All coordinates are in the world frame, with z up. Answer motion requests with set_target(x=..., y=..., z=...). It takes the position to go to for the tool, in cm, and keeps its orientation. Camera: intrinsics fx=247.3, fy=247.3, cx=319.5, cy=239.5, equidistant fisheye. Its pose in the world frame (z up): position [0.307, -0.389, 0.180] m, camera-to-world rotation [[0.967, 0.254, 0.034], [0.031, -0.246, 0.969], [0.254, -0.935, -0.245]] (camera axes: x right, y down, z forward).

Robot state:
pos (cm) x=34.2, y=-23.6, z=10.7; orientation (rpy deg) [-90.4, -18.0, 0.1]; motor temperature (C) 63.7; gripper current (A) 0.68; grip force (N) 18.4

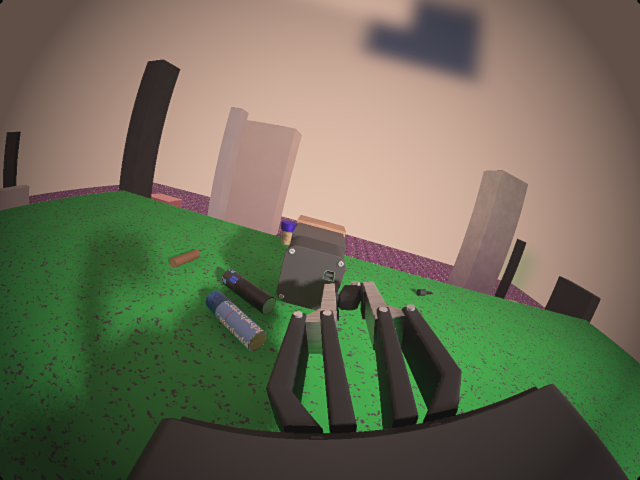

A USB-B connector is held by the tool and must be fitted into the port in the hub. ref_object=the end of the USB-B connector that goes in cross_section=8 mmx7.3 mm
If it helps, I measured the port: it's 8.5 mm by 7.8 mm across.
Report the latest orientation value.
[-90.4, -18.0, 0.1]

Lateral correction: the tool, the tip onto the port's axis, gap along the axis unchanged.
set_target(x=32.2, y=-23.6, z=10.3)

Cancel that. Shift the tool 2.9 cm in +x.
set_target(x=37.1, y=-23.6, z=10.7)
